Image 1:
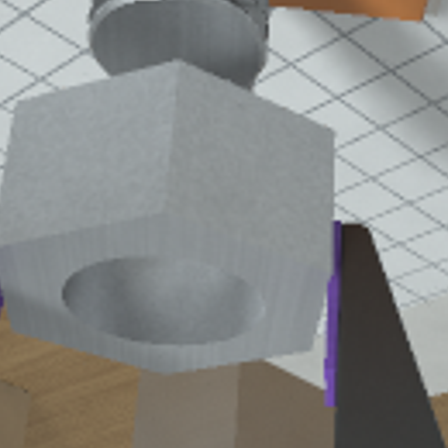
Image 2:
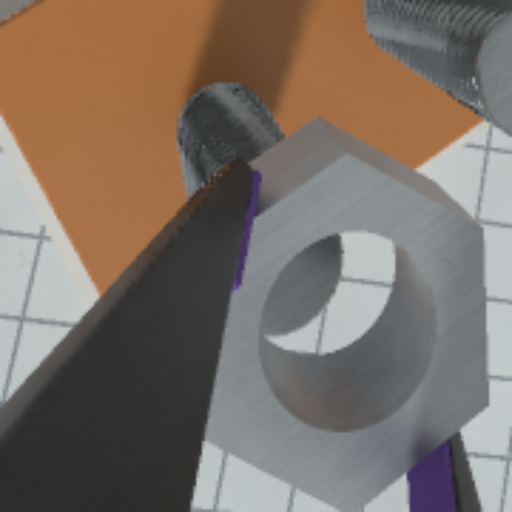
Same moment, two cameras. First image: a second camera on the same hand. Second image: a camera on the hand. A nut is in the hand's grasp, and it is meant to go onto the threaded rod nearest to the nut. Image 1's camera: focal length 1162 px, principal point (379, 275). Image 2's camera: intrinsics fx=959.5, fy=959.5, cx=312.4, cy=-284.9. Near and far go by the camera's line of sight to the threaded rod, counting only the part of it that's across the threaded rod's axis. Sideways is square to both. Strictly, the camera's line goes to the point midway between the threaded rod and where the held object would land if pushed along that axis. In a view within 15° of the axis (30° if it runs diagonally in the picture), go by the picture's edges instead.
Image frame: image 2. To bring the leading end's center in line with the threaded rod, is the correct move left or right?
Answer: left
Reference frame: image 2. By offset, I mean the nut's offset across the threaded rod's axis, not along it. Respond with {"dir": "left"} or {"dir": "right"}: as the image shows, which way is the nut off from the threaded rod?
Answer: {"dir": "right"}
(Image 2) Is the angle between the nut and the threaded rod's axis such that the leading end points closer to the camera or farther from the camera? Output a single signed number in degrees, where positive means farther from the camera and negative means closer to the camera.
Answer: 0
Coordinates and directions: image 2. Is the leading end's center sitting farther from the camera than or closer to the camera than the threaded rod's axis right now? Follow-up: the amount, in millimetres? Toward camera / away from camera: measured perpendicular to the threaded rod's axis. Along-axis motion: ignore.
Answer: closer, 2 mm
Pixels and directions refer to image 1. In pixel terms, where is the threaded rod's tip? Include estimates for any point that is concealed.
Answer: (177, 53)
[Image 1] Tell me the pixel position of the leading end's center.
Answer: (177, 163)
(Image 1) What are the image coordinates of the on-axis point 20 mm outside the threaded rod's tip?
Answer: (164, 182)
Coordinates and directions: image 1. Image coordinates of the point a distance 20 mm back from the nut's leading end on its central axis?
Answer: (164, 301)
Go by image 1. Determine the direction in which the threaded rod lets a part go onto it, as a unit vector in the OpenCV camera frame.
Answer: [0.00, -0.88, 0.47]
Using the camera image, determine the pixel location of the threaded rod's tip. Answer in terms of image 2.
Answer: (275, 263)
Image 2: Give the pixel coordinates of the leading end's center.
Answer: (318, 267)
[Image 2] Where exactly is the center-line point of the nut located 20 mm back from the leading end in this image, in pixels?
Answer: (348, 328)
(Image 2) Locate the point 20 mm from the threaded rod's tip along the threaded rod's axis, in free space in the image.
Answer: (297, 318)
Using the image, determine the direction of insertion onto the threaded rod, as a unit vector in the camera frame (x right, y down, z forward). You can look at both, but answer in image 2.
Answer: [-0.20, 0.15, 0.97]
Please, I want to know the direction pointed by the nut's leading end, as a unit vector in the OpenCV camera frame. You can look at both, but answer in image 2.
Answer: [-0.20, 0.15, 0.97]
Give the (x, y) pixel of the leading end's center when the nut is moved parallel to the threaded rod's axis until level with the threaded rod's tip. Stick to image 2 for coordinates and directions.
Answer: (302, 235)
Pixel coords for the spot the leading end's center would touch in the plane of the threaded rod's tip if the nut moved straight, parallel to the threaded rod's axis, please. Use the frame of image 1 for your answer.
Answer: (185, 81)
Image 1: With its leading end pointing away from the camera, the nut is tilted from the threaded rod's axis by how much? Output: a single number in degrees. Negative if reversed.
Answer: 0
